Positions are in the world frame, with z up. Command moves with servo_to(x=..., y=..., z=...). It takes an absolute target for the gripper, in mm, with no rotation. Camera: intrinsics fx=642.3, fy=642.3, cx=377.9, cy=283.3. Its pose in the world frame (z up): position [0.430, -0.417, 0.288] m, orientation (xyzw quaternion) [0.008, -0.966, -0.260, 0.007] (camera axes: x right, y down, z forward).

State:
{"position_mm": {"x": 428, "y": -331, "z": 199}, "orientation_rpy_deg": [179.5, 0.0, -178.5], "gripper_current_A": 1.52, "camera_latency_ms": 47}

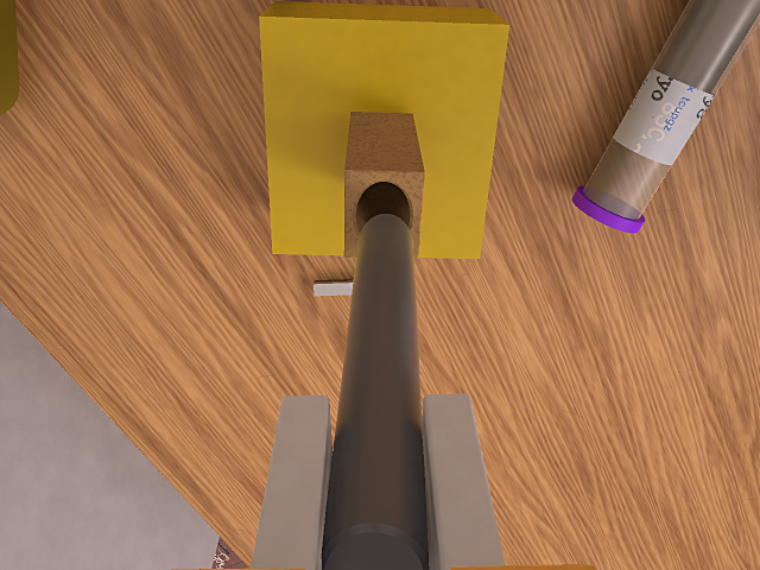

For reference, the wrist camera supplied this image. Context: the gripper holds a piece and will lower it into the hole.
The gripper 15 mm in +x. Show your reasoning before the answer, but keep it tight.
Now at {"x": 428, "y": -331, "z": 199}
Move by {"x": 15, "y": 0, "z": 0}
x: 428 + 15 = 443
y: -331 + 0 = -331
z: 199 + 0 = 199
Final answer: servo_to(x=443, y=-331, z=199)
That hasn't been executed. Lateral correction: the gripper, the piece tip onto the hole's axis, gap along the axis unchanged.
servo_to(x=429, y=-336, z=199)
